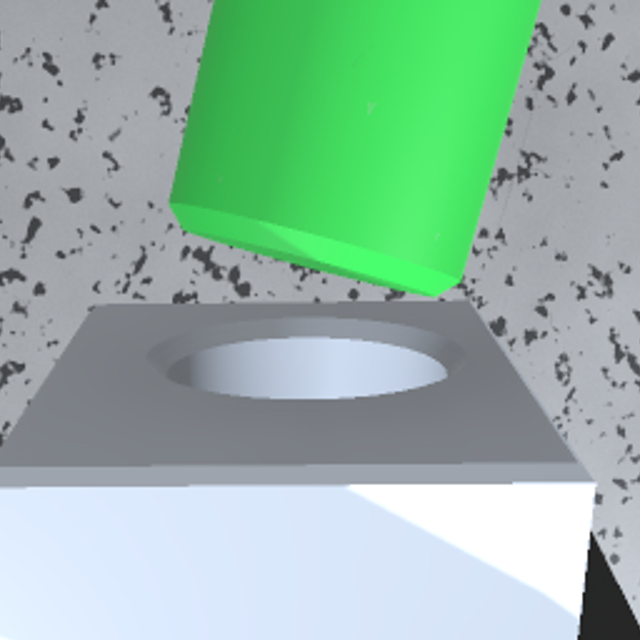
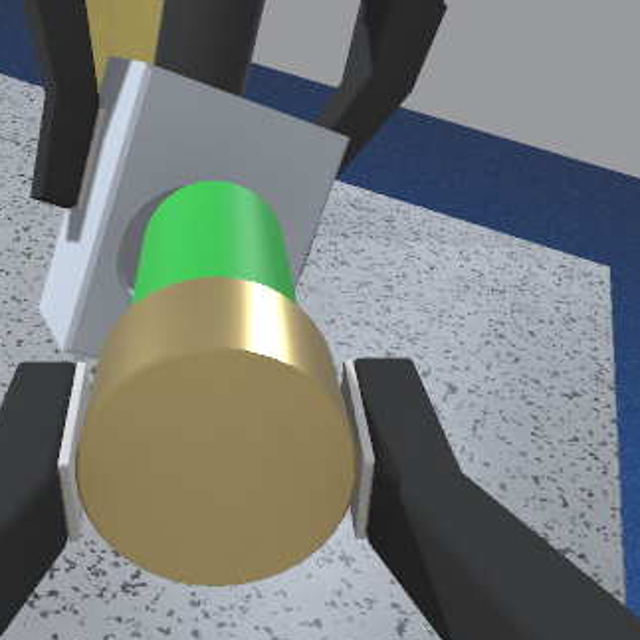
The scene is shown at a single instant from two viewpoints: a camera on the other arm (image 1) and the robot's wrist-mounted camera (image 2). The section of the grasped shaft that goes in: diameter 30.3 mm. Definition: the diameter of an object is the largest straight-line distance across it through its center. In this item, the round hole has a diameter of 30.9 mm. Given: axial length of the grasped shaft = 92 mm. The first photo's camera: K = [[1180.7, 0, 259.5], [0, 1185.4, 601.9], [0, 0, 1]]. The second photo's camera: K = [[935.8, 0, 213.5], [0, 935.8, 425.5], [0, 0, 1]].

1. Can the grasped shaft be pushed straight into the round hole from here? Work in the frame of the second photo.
No. Tilt the grasped shaft's tail end 18° to the right and 6° toward the top of the picture, pivoting on its tip. Move the grasped shaft 1.8 mm to the left and 5.7 mm toward the bottom of the picture. Then guide it straight in.
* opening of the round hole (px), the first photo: (305, 353)
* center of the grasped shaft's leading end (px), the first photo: (309, 263)
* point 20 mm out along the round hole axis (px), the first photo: (306, 158)
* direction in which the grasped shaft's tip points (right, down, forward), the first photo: [-0.25, 0.94, 0.24]
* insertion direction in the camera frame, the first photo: [0.01, 0.90, 0.44]
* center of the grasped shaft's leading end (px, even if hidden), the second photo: (213, 248)
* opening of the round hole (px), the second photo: (191, 263)
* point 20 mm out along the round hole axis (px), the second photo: (219, 285)
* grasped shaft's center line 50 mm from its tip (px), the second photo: (214, 344)
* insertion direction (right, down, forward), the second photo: [-0.31, -0.38, 0.87]
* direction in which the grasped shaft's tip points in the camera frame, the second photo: [0.00, -0.50, 0.87]
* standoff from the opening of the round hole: 10.6 mm
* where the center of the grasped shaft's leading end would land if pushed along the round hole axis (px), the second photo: (199, 237)
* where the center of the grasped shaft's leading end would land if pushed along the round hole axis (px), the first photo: (309, 367)
